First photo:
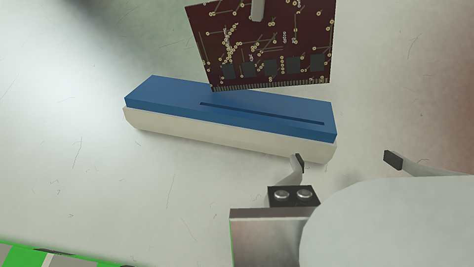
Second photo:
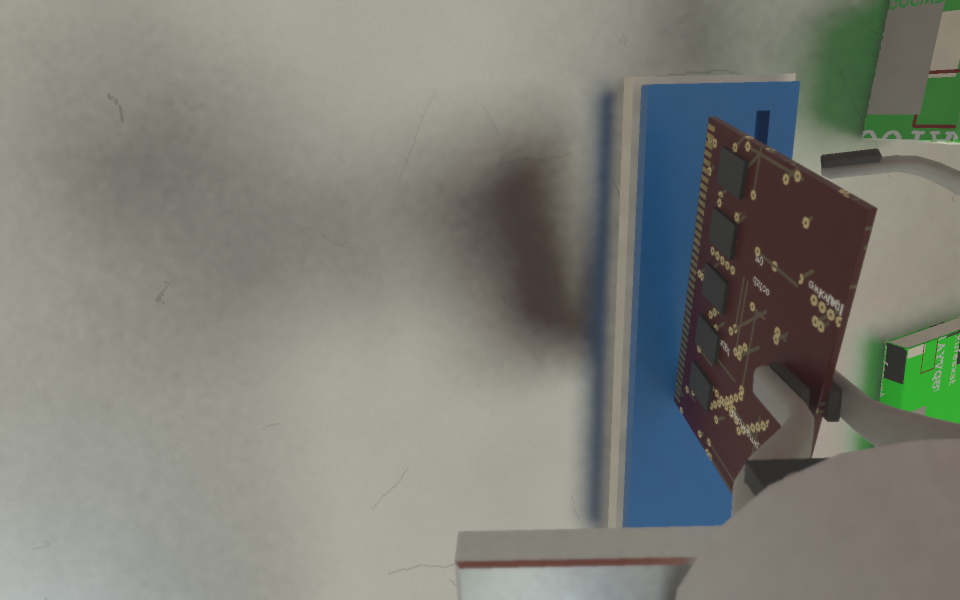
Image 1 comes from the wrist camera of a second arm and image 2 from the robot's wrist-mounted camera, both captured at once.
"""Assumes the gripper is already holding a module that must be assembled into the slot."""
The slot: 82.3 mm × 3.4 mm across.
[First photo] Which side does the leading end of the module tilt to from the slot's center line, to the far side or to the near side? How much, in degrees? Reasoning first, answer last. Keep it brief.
Leading end at (267, 87)
30 mm back along its center line: (261, 45)
If it were straight, that would be at (273, 42)
The difference has a component of 1.7 px to the near side
At about 0.52 px/mm, that's 1.7 / 0.52 = 3.3 mm
Its back end leans asin(3.3 / 30) = 6° that way, so its leading end points to the far side
Answer: far side, 6 degrees
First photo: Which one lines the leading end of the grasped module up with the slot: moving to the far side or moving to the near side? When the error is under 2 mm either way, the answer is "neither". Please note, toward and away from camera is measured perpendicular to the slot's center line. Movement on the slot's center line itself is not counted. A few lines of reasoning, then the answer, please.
The first photo: leading end at (267, 87), slot at (259, 113)
The second photo: leading end at (691, 274), slot at (749, 268)
Let g be the gap along the axis, d the offset away from the first photo's camera, and s the offset to the right in the first photo
s ≈ 2.3 mm
In the first photo it looks 18.3 mm out along the axis: 0.83 g + 0.55 d - 0.01 s = 18.3
In the second photo it looks -10.7 mm out along the axis: 0.43 g - 0.75 d - 0.51 s = -10.7
Solving: g = 9.9 mm, d = 18.4 mm
Answer: near side
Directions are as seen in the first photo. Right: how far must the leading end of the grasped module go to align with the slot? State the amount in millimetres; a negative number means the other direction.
-2.3
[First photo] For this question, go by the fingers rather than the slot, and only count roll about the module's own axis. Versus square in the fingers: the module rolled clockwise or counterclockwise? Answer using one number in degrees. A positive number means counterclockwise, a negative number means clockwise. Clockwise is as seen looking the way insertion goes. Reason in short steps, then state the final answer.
Across its leading end, its midline runs from (214, 91) to (326, 82)
Square in the fingers, that would run from (214, 92) to (326, 81)
So it's rolled about 1° clockwise
Answer: -1
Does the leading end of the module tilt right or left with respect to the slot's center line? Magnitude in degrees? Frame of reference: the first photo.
right, 14 degrees
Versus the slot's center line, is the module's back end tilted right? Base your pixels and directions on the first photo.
no
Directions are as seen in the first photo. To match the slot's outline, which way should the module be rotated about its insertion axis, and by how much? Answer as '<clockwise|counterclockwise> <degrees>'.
clockwise 2
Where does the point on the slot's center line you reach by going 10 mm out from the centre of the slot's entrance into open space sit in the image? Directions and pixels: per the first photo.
(261, 100)
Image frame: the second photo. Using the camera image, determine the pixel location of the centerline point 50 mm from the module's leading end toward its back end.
(796, 391)
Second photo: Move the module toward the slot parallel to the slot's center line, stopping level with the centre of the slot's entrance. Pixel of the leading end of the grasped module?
(680, 265)
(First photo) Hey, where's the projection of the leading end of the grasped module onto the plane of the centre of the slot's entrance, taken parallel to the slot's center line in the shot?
(265, 99)
